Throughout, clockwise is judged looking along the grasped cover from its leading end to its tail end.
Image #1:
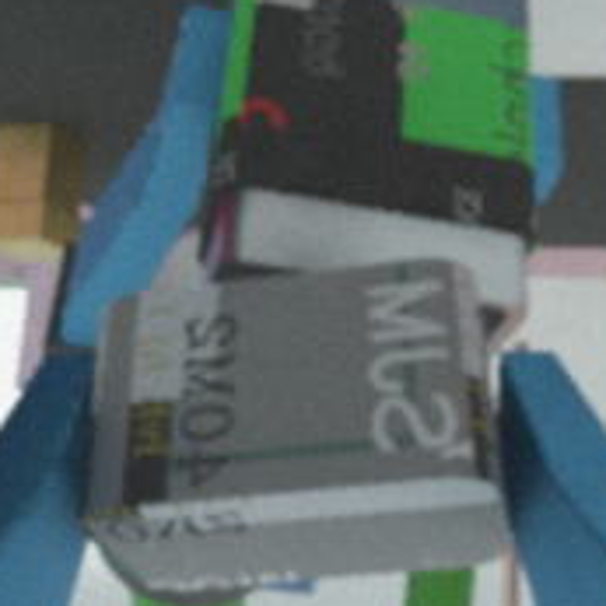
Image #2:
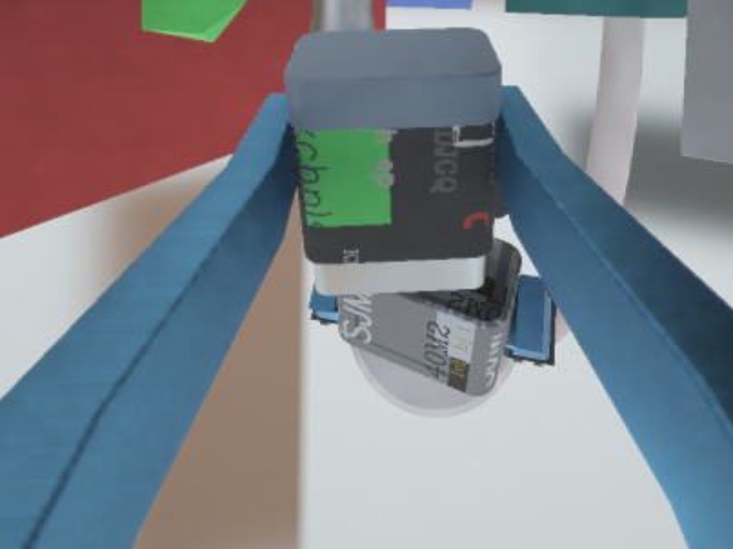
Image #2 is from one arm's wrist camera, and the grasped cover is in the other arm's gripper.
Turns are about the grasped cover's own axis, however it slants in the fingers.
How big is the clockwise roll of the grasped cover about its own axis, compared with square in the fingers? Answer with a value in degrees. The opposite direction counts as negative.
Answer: +12
